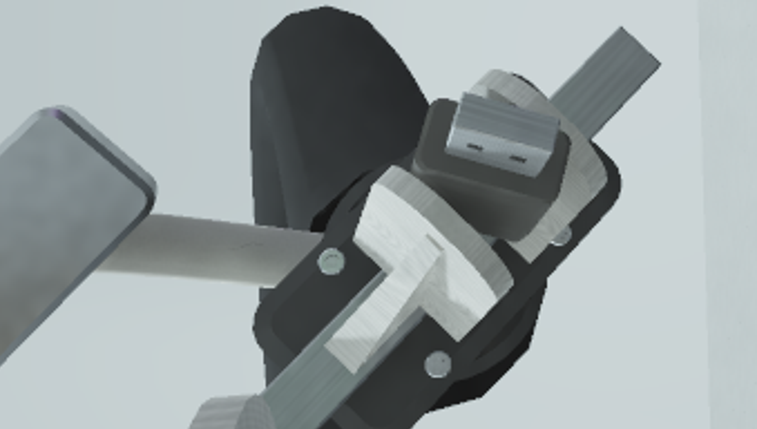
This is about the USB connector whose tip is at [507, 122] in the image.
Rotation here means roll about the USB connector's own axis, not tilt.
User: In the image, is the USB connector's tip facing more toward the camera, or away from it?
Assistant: toward
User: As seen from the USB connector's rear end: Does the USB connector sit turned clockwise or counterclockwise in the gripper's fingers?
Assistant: clockwise
